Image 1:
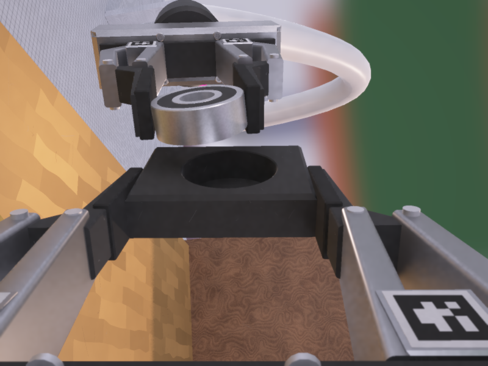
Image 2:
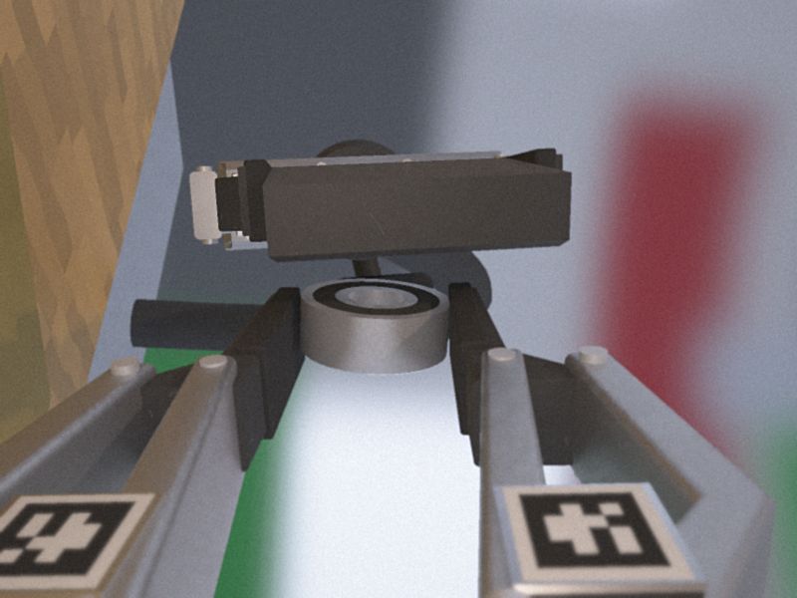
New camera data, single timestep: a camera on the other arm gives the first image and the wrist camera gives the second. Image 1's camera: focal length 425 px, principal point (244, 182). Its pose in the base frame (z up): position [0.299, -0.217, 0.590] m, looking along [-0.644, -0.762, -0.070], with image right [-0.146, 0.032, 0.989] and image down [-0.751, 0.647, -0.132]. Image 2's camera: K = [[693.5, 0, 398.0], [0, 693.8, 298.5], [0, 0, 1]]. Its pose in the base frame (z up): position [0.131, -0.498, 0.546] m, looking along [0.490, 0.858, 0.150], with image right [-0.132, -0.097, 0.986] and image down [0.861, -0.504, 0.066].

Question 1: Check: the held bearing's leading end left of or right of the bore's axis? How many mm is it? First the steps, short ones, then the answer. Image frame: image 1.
Leading end at (202, 128), bore at (229, 167)
Gap along the axis ≈ 12.6 mm
Pushed straight in, it lands at (204, 159)
Its miss has a component of 24.8 px left
Scale that way ≈ 2.56 px/mm
Offset = 24.8 / 2.56 = 9.7 mm
Final answer: Left, 9.7 mm
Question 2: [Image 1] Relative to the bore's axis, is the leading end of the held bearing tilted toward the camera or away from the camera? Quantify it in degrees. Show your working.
If it were straight, the held bearing would be seen about 72° from end-on
It's seen about 72° from end-on
Its rear end leans 72 - 72 = 0°
Final answer: 0 degrees
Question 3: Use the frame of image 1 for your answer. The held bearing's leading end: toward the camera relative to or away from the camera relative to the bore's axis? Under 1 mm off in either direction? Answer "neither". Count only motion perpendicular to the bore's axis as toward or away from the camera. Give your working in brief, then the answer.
Leading end at (202, 128), bore at (229, 167)
Gap along the axis ≈ 12.6 mm
Pushed straight in, it lands at (204, 159)
Its miss has a component of 9.4 px away from the camera
Scale that way ≈ 0.97 px/mm
Offset = 9.4 / 0.97 = 9.7 mm
Final answer: Away
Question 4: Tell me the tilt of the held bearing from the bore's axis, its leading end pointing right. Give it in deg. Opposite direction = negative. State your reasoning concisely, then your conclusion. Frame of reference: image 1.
Leading end at (202, 128)
10 mm back along its center line: (198, 103)
If it were straight, that would be at (200, 103)
The difference has a component of 2.5 px left
At about 2.66 px/mm, that's 2.5 / 2.66 = 0.9 mm
Its rear end leans asin(0.9 / 10) = 5° that way, so its leading end points right
Final answer: 5
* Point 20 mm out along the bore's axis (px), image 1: (227, 116)
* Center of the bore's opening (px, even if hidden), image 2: (413, 235)
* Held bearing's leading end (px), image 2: (376, 296)
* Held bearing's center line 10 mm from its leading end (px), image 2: (374, 337)
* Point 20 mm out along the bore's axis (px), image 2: (415, 313)
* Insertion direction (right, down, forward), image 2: [-0.03, -0.96, -0.26]
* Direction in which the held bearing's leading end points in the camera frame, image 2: [0.06, -0.96, -0.26]
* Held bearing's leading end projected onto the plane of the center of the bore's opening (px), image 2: (374, 244)
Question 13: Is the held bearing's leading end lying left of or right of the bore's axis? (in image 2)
Left
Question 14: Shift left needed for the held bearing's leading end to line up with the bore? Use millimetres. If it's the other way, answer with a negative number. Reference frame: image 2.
-9.4
